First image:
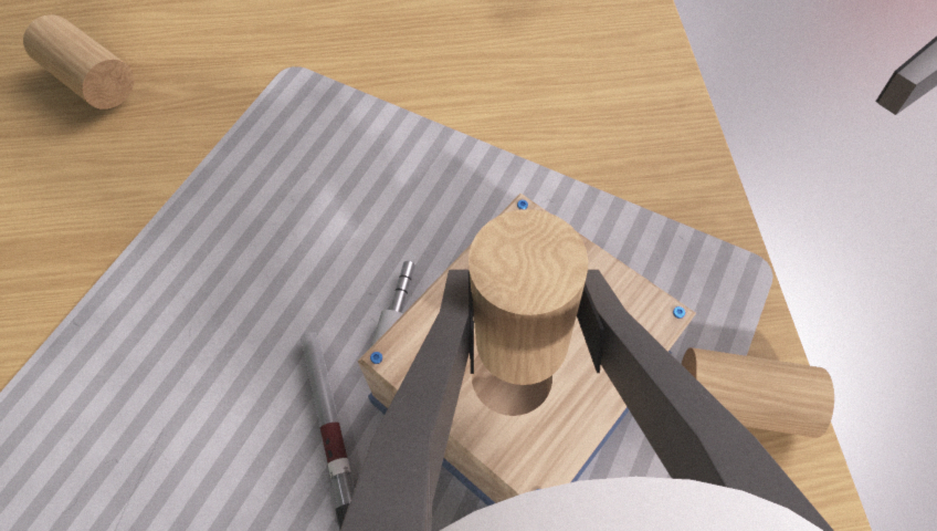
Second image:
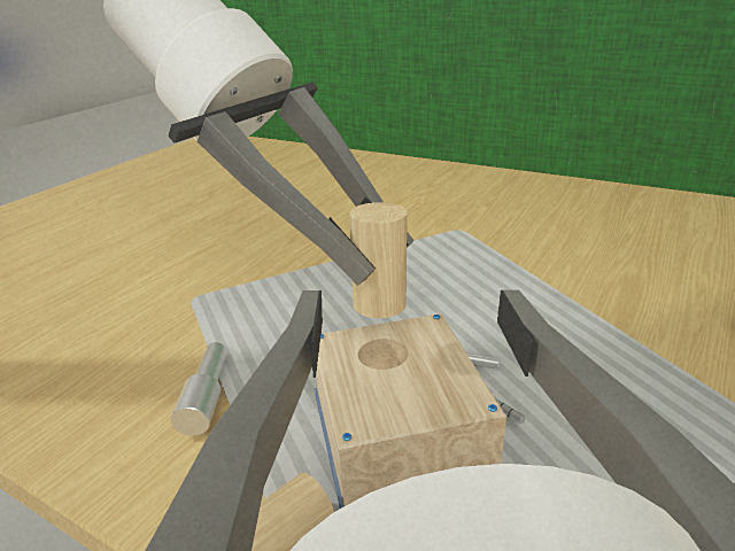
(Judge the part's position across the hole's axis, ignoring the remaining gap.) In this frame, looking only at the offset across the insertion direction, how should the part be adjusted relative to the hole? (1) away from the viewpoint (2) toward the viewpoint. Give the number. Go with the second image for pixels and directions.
1
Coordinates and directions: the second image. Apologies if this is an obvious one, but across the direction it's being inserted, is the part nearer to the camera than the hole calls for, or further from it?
nearer
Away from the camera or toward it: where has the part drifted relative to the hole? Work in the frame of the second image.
Toward it
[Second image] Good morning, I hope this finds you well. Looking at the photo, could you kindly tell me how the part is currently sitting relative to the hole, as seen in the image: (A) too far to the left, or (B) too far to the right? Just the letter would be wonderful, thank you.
A
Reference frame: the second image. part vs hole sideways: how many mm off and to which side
0.9 mm, left
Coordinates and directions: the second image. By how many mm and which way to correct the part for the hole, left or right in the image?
0.9 mm right
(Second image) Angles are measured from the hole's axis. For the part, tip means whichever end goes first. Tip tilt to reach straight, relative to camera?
2° away from the camera.
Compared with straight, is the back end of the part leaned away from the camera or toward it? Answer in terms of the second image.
Away from the camera
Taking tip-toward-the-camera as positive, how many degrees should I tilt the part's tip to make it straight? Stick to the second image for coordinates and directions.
-2 degrees
